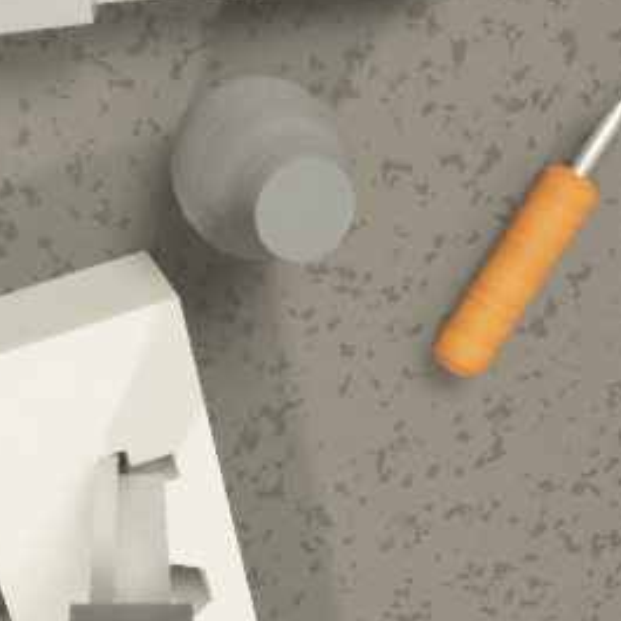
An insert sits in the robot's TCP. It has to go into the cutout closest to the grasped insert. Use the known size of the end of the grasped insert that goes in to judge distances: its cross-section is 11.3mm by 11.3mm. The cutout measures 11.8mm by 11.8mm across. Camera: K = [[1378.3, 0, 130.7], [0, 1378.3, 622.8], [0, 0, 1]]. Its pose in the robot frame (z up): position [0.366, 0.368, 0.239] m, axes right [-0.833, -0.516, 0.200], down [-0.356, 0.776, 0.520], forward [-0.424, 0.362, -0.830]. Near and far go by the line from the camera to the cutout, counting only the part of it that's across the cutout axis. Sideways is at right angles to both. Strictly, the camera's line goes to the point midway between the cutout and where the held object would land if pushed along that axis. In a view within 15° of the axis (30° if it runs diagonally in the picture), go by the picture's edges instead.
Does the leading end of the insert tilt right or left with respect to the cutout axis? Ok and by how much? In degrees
9 degrees right
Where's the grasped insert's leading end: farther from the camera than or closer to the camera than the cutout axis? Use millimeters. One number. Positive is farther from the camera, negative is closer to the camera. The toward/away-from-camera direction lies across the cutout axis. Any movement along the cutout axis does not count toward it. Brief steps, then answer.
Leading end at [131, 485], cutout at [144, 476]
Gap along the axis ≈ 3.8 mm
Pushed straight in, it lands at [126, 476]
Its miss has a component of 8.1 px closer to the camera
Scale that way ≈ 5.06 px/mm
Offset = 8.1 / 5.06 = 1.6 mm
Answer: -1.6
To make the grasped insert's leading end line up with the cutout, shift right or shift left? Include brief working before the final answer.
Leading end at [131, 485], cutout at [144, 476]
Gap along the axis ≈ 3.8 mm
Pushed straight in, it lands at [126, 476]
Its miss has a component of 16.0 px left
Scale that way ≈ 5.73 px/mm
Offset = 16.0 / 5.73 = 2.8 mm
Answer: Right
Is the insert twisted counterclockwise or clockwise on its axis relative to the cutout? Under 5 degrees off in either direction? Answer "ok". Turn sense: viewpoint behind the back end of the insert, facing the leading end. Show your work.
Across its leading end, its midline runs from [101, 485] to [161, 485]
Matched to the cutout, that would run from [102, 492] to [160, 478]
So it's rolled about 15° clockwise
Answer: Clockwise
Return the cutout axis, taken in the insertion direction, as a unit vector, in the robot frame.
[0.00, 0.00, -1.00]
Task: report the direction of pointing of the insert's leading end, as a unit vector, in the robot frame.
[-0.22, -0.03, -0.98]
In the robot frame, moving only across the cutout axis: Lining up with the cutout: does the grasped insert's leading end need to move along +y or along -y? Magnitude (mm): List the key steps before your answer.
Move right ≈ 2.8 mm, along [-0.58, -0.81, 0.00]
Move farther from the camera ≈ 1.6 mm, along [-0.81, 0.58, 0.00]
y: 2.8 × -0.81 + 1.6 × 0.58 = -1.3 mm
Answer: 1.3 mm -y
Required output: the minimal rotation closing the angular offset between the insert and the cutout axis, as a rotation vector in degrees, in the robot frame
[2, -12, 0]
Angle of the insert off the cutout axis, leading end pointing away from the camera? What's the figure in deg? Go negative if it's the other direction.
9
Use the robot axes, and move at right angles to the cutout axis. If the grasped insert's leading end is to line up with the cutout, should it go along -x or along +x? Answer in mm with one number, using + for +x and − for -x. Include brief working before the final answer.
Move right ≈ 2.8 mm, along [-0.58, -0.81, 0.00]
Move farther from the camera ≈ 1.6 mm, along [-0.81, 0.58, 0.00]
x: 2.8 × -0.58 + 1.6 × -0.81 = -2.9 mm
Answer: -2.9
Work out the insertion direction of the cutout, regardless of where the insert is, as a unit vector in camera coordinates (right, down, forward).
[-0.20, -0.52, 0.83]
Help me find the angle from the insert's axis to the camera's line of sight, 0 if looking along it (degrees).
21
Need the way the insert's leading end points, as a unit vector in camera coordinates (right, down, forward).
[0.00, -0.45, 0.89]
